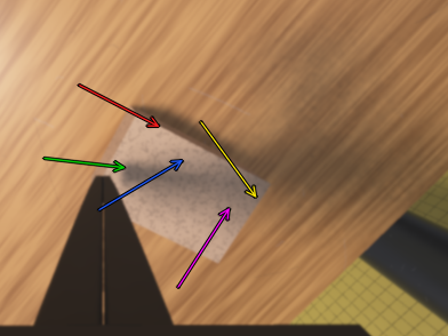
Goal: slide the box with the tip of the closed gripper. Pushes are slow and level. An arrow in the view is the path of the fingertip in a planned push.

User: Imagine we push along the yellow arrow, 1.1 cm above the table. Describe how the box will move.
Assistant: It slides, and turns clockwise by about 15° (seen from above).
